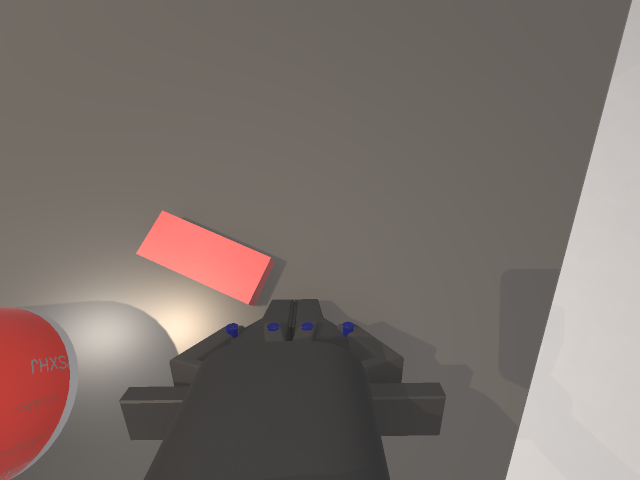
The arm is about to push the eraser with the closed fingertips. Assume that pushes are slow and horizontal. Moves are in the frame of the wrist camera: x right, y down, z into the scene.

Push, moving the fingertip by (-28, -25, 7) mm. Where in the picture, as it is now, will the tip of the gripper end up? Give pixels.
(238, 262)

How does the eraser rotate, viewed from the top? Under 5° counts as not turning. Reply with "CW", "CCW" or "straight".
CCW
